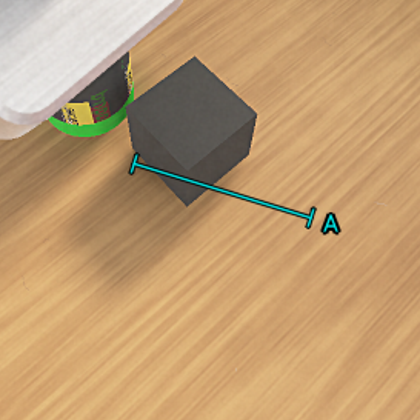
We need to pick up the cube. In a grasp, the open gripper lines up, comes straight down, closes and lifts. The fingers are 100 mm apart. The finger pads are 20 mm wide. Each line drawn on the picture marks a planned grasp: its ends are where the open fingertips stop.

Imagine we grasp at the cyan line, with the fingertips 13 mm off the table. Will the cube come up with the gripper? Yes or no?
No
